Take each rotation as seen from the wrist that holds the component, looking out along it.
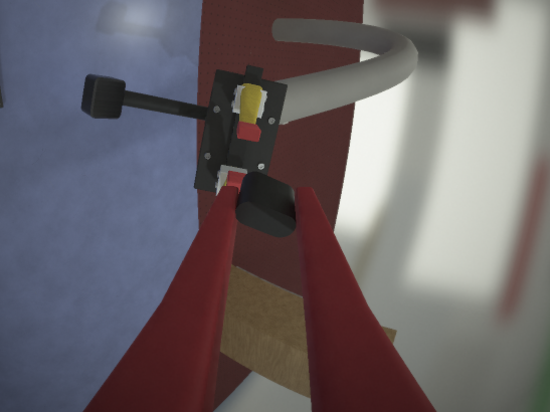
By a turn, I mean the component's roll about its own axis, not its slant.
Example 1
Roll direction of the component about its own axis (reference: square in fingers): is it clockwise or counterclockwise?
clockwise
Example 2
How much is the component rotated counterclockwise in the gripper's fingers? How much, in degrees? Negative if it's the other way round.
-26
